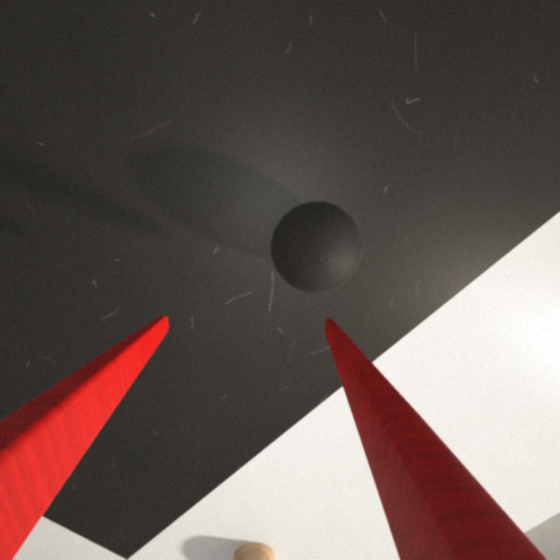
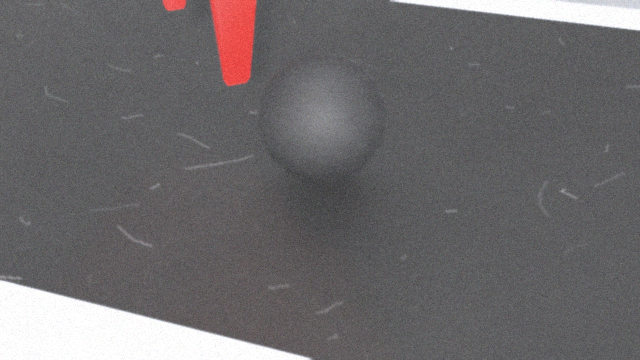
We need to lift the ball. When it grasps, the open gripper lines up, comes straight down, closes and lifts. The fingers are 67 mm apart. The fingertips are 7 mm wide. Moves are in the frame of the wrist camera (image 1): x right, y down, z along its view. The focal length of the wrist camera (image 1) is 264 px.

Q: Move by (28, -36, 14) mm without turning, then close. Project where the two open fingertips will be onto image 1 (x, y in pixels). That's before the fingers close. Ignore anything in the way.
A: (239, 242) and (378, 245)

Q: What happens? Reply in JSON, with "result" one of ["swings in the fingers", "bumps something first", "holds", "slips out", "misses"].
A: {"result": "holds"}

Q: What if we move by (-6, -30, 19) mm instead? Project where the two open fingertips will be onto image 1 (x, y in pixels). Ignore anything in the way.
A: (172, 255) and (306, 258)
